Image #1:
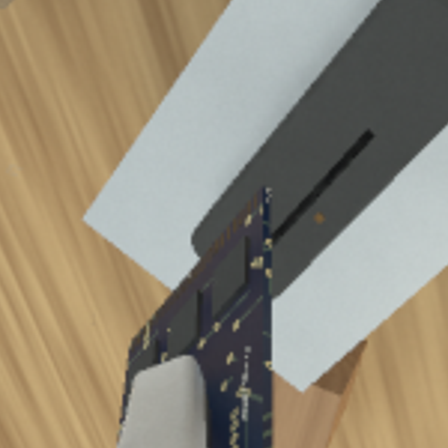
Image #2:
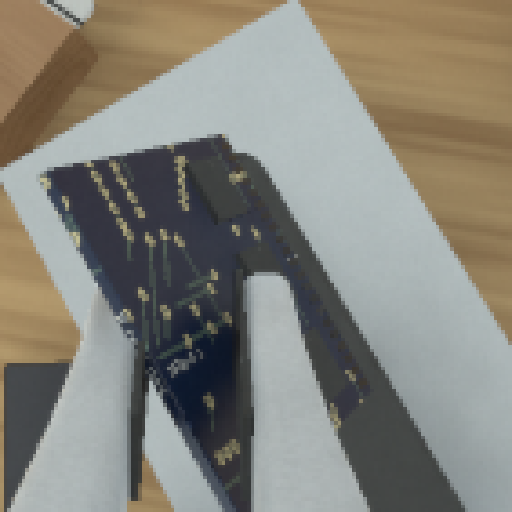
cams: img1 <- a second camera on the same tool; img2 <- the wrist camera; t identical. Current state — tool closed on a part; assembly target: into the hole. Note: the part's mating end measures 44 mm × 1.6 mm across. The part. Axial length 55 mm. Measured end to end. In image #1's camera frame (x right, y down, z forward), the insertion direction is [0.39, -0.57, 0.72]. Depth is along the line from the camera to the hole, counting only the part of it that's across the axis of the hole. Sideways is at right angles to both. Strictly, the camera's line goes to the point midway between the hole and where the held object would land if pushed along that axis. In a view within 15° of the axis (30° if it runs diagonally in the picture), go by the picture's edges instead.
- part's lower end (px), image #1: (195, 270)
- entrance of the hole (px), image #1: (304, 205)
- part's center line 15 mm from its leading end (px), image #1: (191, 331)
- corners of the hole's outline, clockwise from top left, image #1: (367, 128), (375, 135), (250, 271), (243, 265)
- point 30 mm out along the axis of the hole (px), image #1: (250, 291)
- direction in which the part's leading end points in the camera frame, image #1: [0.04, -0.69, 0.73]
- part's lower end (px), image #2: (293, 262)
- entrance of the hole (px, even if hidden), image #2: (263, 320)
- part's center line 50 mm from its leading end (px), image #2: (156, 335)
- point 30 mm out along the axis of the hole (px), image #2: (243, 307)
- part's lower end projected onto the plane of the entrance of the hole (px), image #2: (307, 283)
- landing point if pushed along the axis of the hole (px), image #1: (260, 179)
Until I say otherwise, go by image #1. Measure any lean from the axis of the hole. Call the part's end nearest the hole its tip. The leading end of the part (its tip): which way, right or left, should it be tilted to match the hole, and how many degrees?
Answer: Right, 21°
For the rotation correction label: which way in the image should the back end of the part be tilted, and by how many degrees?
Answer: Left, 21°
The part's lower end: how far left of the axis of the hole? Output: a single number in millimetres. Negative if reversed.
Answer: 10.1
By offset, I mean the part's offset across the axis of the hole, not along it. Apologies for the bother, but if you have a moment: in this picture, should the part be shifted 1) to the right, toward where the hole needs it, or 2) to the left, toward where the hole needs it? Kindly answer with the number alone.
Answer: 1
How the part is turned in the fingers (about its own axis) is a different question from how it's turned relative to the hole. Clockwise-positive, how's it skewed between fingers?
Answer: -33°
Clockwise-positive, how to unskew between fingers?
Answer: +33°
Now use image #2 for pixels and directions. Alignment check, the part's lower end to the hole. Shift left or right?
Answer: left
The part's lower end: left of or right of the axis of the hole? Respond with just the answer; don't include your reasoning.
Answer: right
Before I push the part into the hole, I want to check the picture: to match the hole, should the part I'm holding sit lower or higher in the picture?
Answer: lower
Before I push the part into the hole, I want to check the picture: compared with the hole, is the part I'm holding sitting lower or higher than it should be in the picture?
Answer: higher
